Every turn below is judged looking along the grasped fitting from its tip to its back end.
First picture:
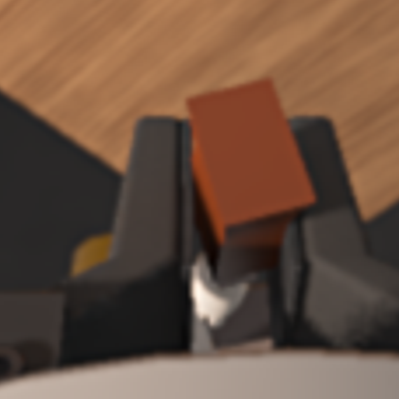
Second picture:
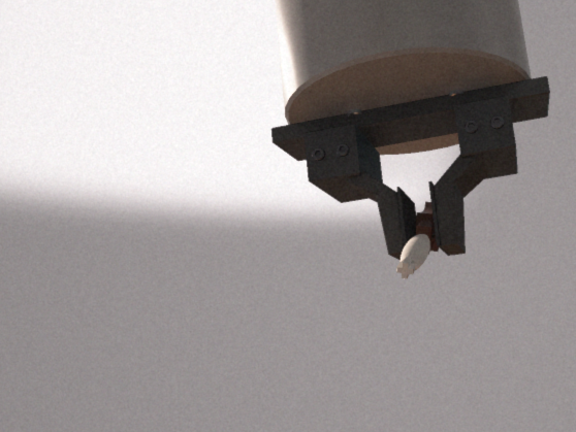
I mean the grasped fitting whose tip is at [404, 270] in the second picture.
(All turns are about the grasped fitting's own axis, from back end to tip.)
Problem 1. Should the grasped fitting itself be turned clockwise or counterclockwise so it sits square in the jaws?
counterclockwise
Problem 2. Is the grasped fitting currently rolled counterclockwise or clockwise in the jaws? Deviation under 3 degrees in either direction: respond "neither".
clockwise
